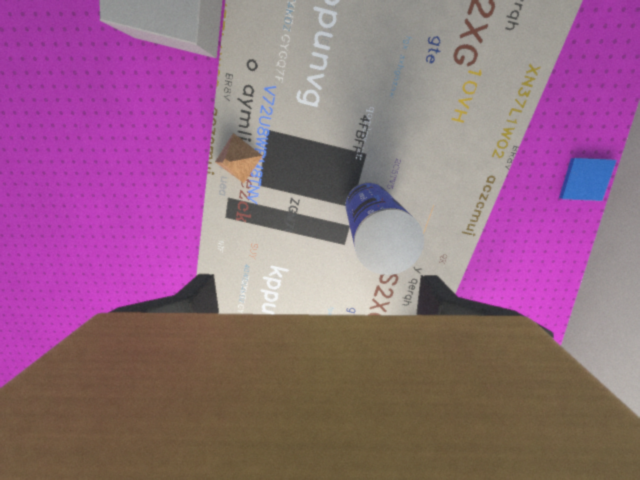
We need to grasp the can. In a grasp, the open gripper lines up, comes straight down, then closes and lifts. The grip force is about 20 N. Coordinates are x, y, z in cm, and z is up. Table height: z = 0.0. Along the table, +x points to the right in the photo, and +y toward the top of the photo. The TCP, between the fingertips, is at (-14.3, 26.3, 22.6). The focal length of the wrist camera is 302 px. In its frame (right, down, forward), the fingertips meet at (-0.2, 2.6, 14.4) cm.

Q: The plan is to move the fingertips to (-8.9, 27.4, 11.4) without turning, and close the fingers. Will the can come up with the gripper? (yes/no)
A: yes

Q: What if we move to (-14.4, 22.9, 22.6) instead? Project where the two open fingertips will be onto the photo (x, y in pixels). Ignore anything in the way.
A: (221, 351) and (408, 353)

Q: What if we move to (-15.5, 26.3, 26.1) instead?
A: (151, 339) and (411, 342)

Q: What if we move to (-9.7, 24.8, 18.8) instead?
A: (316, 285) and (474, 286)
